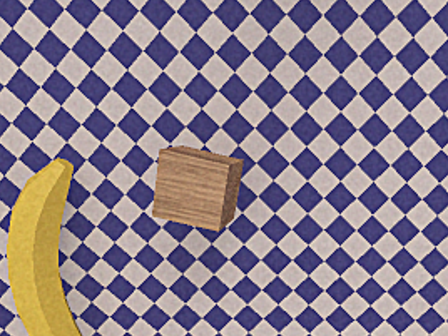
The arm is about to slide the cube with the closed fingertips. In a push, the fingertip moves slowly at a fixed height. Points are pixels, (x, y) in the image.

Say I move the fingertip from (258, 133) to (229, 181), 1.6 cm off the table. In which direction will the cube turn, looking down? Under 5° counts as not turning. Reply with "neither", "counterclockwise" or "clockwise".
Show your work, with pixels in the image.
In the image, it goes mostly down.
The center of mass is at (199, 186).
The push's line passes right of the center of mass.
Pushing down, right of the center of mass, turns it clockwise.
Answer: clockwise
